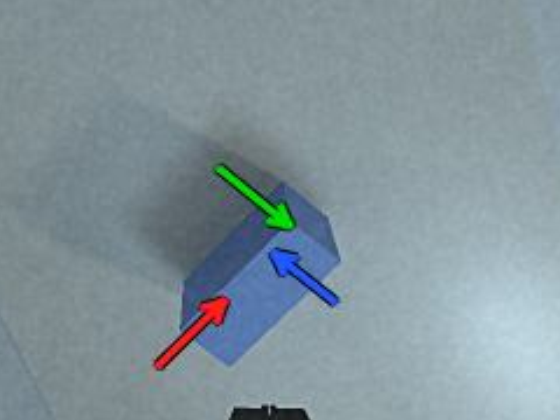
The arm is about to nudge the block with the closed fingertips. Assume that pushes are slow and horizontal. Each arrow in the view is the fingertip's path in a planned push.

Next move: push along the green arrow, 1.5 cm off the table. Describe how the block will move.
It slides, and turns clockwise by about 25° (seen from above).
